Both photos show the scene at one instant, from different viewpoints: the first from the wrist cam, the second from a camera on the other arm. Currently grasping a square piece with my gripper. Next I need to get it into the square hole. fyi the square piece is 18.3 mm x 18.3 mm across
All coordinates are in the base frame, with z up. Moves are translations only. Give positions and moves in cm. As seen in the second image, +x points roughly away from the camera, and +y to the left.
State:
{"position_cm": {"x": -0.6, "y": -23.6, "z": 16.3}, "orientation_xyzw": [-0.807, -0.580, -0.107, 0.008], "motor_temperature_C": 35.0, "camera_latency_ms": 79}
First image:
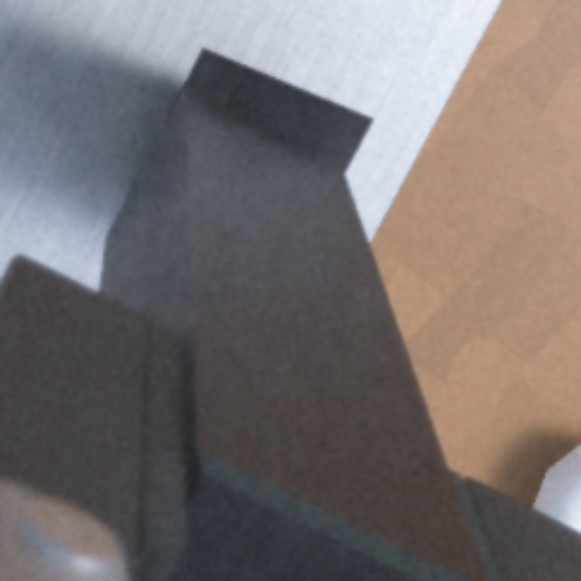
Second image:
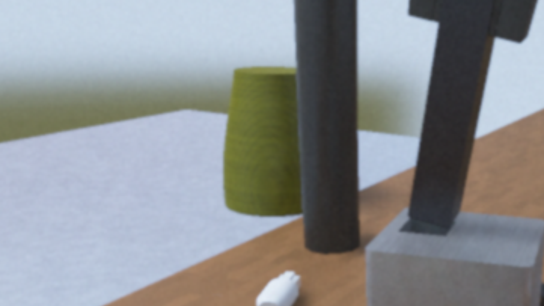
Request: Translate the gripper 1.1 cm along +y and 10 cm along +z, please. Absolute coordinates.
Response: {"x": -0.6, "y": -22.5, "z": 26.3}
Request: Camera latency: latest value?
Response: 79 ms
